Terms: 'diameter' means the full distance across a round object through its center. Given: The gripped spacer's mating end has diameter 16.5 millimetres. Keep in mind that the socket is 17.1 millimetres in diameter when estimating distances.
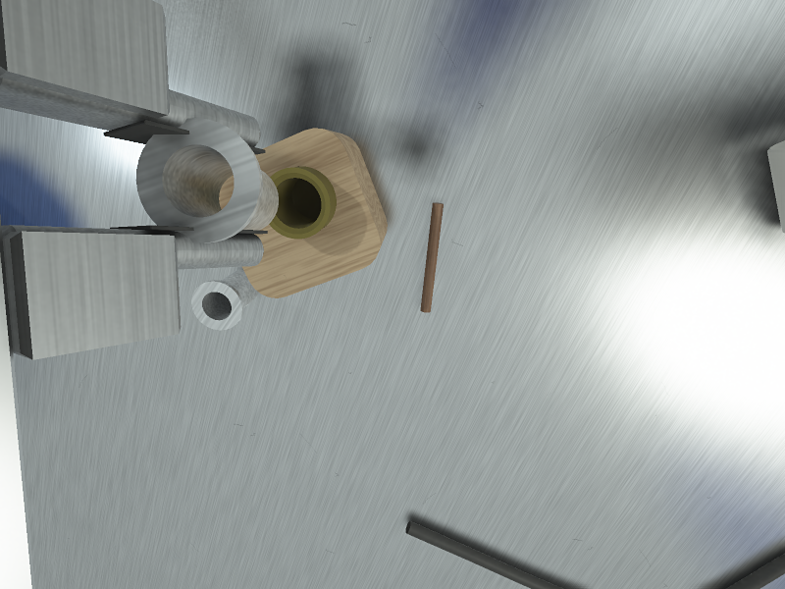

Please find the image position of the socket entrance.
(295, 204)

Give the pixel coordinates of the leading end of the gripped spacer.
(245, 199)

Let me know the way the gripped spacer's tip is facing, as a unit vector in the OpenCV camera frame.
[-0.03, -0.10, 0.99]

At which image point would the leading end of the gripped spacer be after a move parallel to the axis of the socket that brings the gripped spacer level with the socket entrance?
(289, 187)

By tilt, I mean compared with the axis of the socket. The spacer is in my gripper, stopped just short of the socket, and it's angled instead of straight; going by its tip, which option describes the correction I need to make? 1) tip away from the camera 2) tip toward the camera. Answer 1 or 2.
2

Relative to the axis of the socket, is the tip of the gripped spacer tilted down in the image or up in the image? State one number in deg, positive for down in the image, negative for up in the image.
10
